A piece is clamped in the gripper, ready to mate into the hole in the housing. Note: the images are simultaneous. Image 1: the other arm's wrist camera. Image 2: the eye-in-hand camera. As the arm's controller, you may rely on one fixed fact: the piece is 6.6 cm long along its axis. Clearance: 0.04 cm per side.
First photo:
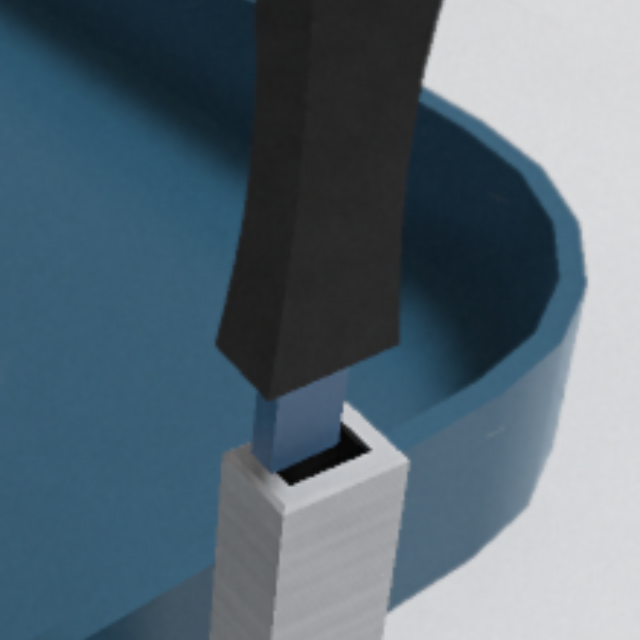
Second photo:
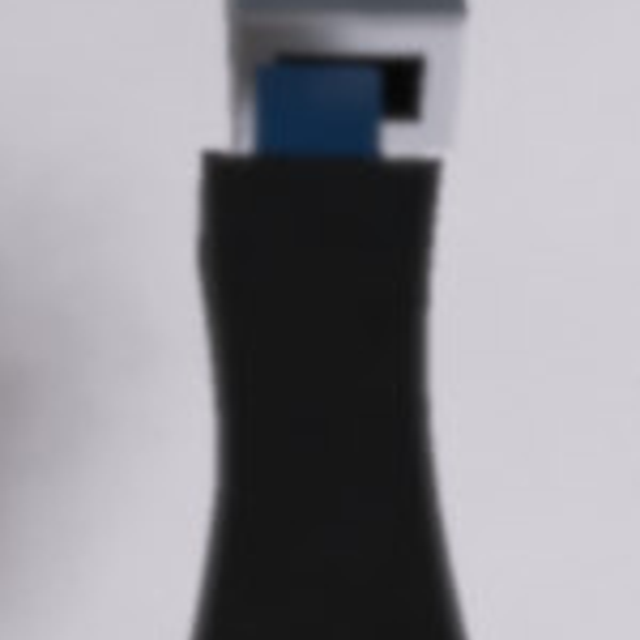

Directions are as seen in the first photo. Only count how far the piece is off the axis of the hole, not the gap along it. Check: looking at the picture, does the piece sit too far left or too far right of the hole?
Too far left
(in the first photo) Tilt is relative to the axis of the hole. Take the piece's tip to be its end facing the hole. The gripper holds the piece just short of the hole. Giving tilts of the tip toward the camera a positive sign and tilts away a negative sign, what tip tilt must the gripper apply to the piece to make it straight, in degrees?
+4°
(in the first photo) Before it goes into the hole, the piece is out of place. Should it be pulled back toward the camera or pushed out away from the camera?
Pushed out
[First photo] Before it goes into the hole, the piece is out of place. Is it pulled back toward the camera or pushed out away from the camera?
Pulled back
